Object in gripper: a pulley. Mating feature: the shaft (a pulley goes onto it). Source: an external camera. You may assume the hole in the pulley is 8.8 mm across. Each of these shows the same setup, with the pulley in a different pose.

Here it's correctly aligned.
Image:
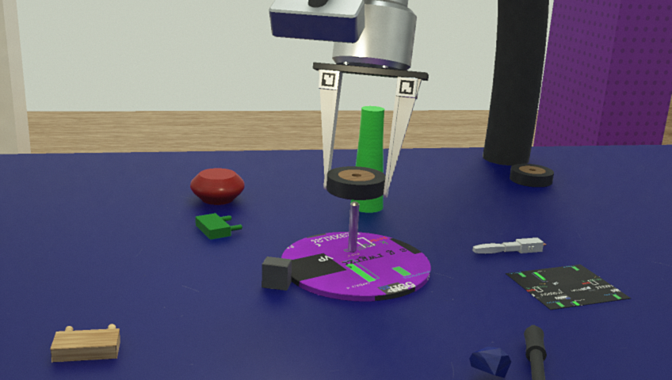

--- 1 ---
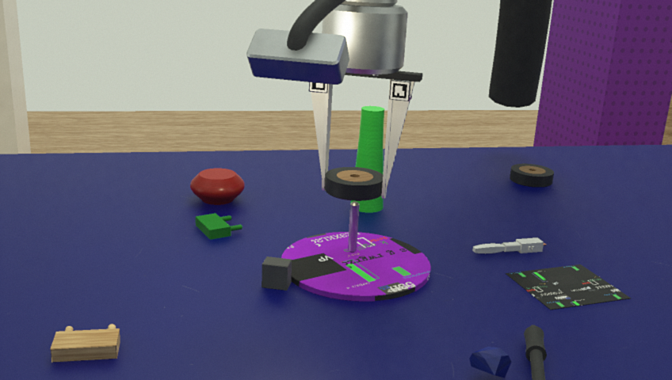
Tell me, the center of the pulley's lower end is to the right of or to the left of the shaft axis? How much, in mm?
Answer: Left, 1.4 mm
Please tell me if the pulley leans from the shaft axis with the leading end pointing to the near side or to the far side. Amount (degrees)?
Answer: 0 deg

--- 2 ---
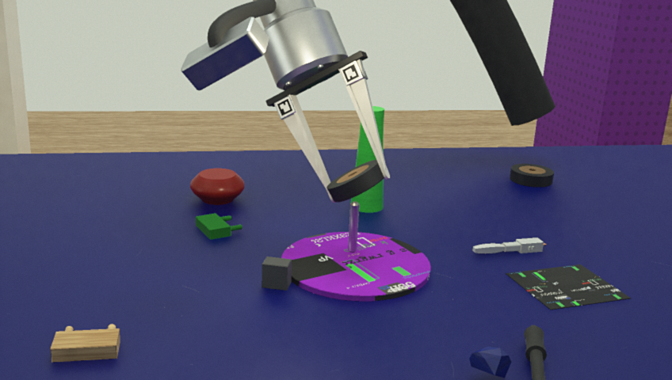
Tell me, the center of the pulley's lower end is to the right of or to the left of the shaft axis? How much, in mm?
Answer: Right, 3.8 mm
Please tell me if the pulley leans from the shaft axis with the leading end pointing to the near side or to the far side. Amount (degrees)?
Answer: Near side, 6 deg

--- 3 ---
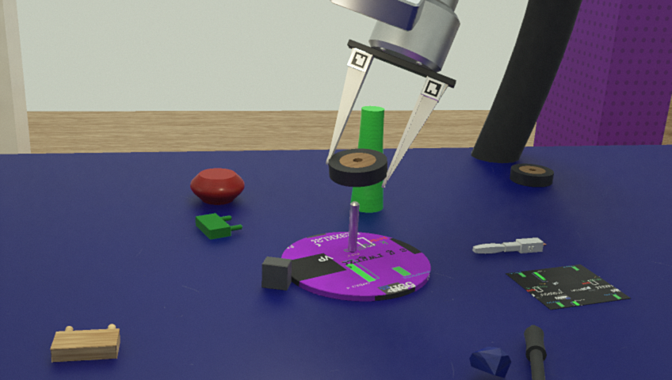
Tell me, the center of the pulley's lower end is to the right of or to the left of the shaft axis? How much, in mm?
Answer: Right, 1.5 mm
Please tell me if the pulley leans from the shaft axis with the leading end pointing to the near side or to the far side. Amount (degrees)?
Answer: Far side, 7 deg

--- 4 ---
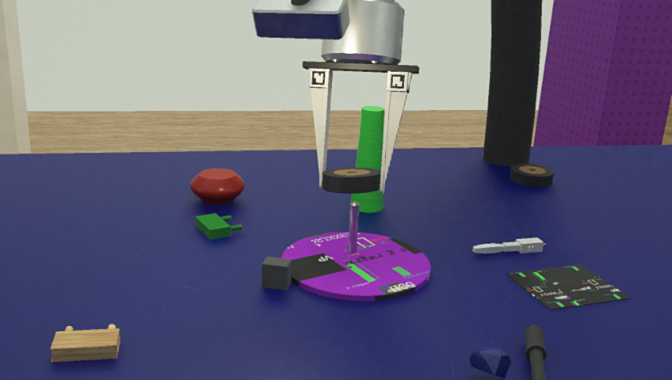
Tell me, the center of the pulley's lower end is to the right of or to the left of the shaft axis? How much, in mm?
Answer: Left, 3.3 mm
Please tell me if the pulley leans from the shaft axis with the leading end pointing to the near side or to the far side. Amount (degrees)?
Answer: Near side, 8 deg

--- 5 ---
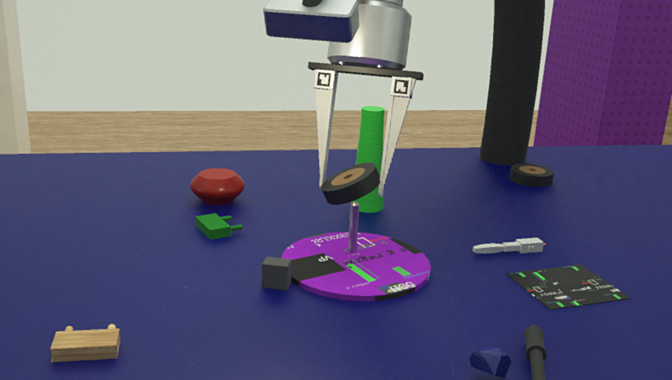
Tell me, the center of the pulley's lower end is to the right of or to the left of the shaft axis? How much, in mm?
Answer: Left, 1.3 mm
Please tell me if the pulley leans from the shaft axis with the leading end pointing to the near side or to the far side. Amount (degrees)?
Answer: Far side, 1 deg
